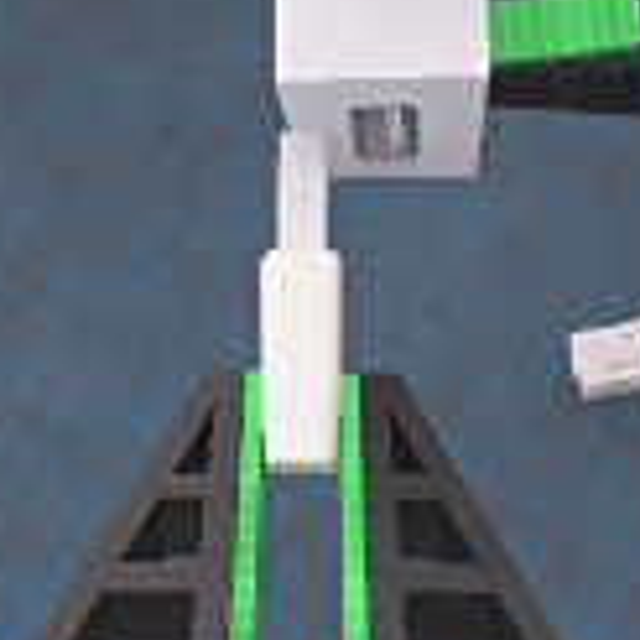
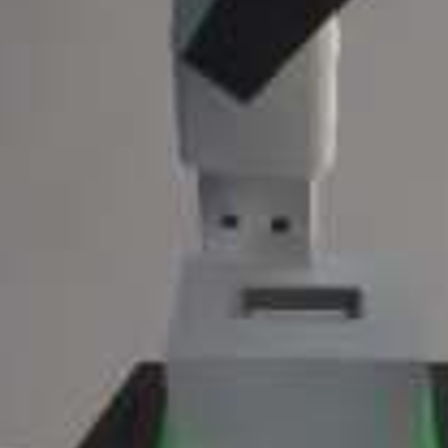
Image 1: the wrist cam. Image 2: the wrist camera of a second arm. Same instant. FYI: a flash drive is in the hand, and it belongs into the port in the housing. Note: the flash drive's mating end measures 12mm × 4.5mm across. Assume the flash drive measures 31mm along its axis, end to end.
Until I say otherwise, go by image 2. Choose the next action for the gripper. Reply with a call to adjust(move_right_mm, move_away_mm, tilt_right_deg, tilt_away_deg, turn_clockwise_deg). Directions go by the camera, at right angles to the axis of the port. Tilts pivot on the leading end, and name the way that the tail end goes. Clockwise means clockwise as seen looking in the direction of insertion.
adjust(4.0, -8.6, -1, 1, -6)
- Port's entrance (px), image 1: [385, 133]
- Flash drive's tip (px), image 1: [303, 153]
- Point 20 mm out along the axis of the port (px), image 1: [385, 338]
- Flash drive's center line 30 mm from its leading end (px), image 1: [301, 453]
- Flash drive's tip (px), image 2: [259, 256]
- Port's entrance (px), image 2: [298, 302]
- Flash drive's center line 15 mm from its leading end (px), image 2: [256, 133]
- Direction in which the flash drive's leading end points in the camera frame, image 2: [-0.01, 0.79, 0.61]
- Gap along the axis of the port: 0.2 mm
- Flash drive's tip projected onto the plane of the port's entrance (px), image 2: [259, 257]
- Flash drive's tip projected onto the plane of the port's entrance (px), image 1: [303, 151]
